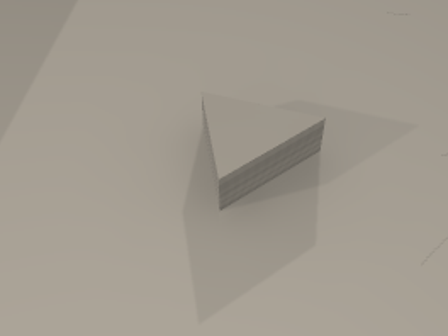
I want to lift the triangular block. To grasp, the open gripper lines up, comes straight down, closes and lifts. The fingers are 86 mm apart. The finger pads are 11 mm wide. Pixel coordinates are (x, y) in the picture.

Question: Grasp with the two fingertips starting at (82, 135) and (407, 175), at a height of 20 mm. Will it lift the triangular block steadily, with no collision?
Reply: No
